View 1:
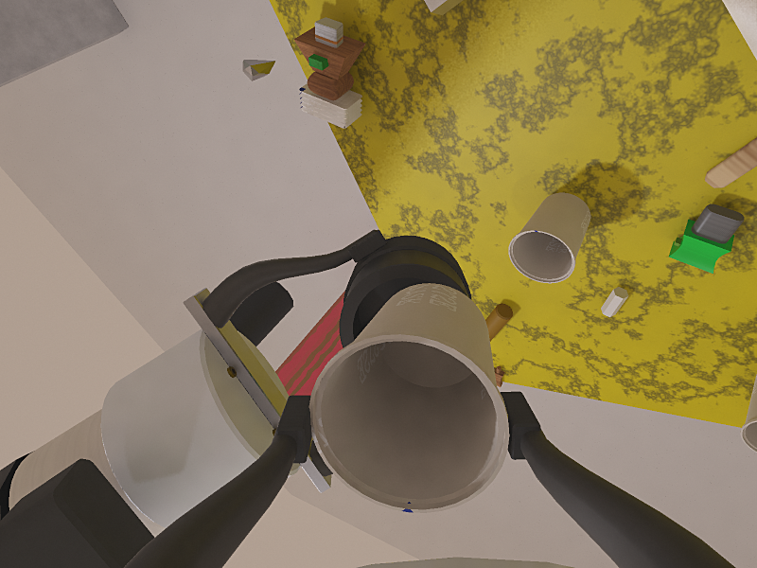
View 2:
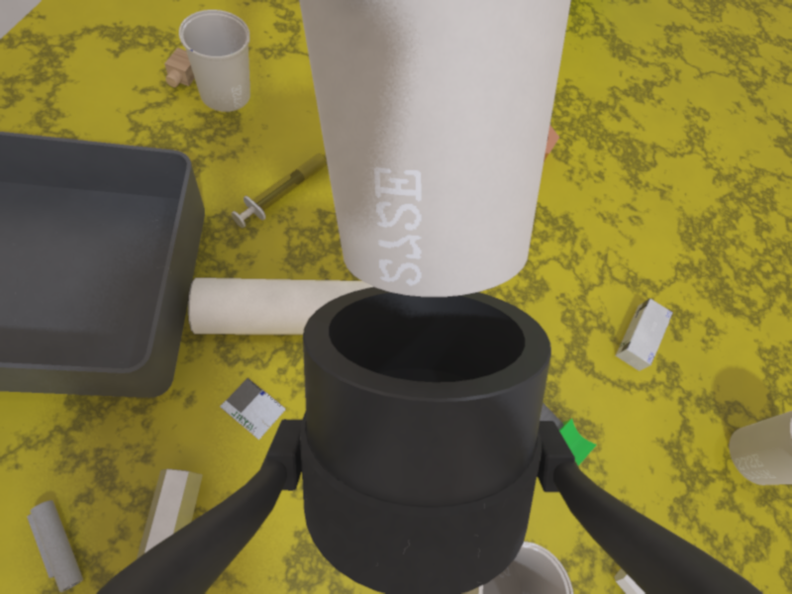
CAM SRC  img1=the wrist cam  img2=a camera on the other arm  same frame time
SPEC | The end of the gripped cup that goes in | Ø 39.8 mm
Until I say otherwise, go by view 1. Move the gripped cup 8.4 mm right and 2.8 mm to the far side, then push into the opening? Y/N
No. That move goes the wrong way. Tilt the gripped cup's rear end 9 degrees right, pivoting on its leading end. Shift the gripped cup 8.4 mm left and 2.8 mm to the far side. Then guide it straight in.
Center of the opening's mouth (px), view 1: (407, 330)
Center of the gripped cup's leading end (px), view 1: (430, 337)
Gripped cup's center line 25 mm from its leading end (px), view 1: (421, 369)
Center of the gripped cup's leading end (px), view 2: (434, 249)
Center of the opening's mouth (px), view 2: (426, 328)
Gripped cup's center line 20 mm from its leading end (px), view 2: (434, 158)
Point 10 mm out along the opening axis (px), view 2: (428, 285)
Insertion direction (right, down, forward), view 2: [-0.03, 0.92, 0.40]
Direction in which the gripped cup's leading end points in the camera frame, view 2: [0.04, 0.85, 0.52]
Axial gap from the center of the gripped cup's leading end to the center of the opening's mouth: 15.1 mm
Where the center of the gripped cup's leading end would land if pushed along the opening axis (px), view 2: (430, 311)
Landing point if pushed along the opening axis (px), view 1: (429, 322)
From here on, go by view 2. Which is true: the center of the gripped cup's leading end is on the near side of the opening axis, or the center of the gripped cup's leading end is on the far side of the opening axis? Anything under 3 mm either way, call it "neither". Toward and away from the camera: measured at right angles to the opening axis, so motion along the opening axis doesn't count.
Far side
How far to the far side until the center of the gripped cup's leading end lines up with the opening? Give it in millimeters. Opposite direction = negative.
-8.9
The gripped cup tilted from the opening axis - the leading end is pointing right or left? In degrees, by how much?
4 degrees right
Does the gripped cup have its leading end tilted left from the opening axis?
No
